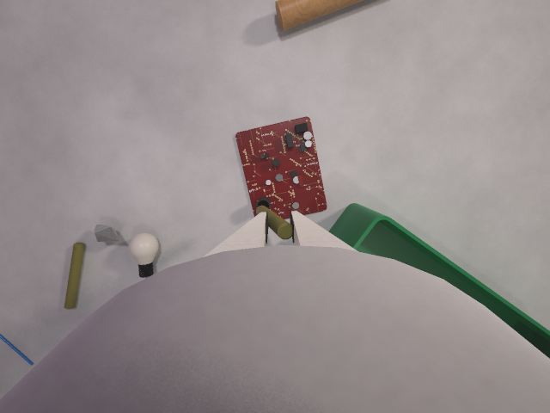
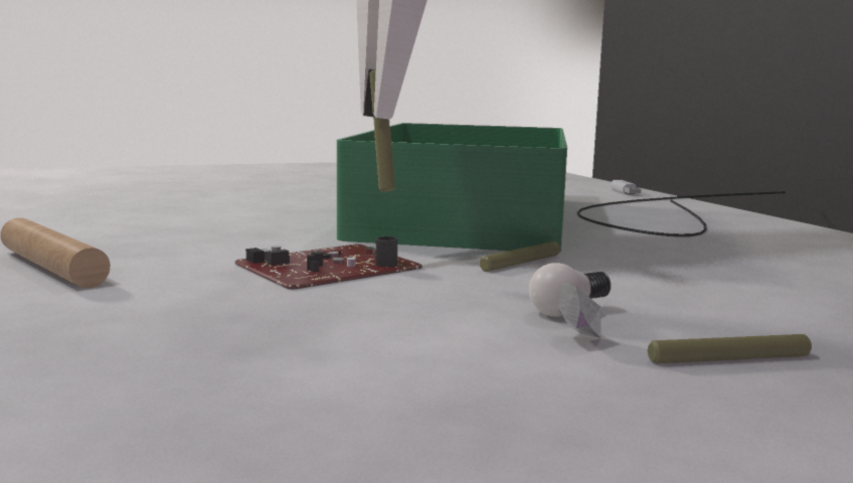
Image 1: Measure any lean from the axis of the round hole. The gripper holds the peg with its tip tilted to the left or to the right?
The tip is tilted to the left.
